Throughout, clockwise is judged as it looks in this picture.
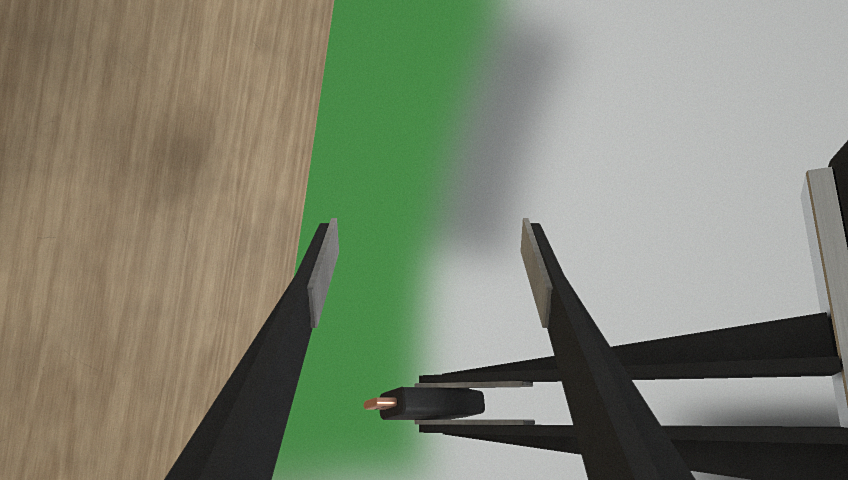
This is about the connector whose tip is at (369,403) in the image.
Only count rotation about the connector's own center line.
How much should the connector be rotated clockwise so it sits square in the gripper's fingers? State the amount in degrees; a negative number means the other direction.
8
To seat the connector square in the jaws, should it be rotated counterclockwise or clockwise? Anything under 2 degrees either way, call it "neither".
Clockwise
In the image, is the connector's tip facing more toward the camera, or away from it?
Toward
